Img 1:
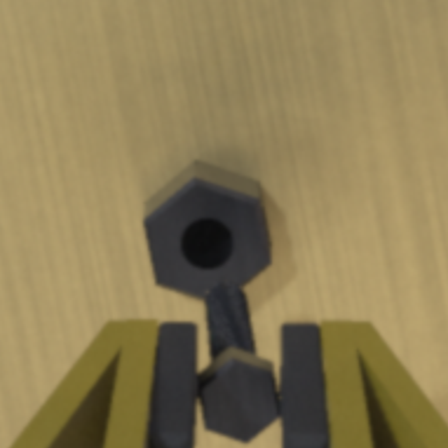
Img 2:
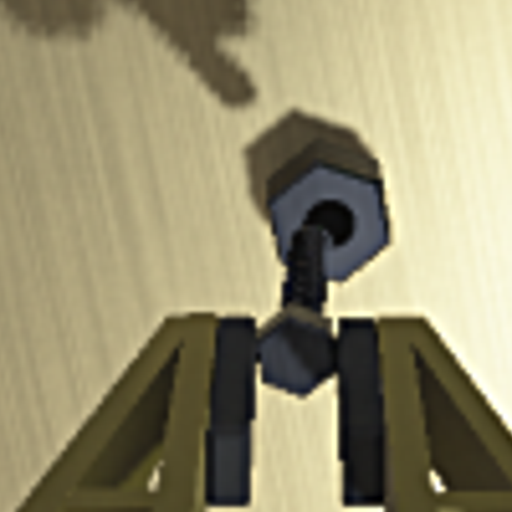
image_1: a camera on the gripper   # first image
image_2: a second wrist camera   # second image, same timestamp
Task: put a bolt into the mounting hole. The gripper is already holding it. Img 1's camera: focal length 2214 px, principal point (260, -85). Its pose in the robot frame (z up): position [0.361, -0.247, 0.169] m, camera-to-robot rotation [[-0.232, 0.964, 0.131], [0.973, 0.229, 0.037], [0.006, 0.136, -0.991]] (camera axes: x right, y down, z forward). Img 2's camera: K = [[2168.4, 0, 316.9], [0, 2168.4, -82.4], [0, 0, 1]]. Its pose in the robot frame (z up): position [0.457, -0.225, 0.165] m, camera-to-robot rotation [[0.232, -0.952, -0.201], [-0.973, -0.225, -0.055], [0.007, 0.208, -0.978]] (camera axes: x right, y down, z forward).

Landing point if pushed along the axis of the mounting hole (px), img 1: (226, 265)
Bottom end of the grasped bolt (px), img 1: (225, 301)
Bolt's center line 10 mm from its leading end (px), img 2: (303, 300)
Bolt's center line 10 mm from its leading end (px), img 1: (232, 350)
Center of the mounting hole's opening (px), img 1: (207, 243)

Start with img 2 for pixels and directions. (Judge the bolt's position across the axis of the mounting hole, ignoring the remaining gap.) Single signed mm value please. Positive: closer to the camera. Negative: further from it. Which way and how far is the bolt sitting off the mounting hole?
1.6

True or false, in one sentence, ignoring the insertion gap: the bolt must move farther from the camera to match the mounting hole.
True, it must move farther from the camera.
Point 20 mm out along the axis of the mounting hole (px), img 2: (333, 333)

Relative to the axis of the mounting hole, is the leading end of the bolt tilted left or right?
Right

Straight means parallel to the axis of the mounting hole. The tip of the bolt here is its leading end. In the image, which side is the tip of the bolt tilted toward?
Right
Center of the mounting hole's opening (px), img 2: (329, 224)
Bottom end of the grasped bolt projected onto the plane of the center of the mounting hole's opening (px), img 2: (310, 203)
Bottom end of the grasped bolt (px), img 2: (310, 244)
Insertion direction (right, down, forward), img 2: [-0.01, -0.21, 0.98]
